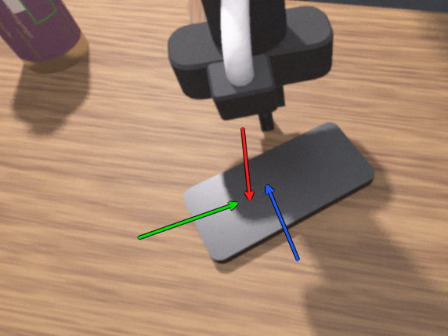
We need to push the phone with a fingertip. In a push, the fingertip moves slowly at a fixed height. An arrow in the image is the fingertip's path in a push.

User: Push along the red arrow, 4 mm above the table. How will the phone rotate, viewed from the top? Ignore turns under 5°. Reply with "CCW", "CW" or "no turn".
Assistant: CCW
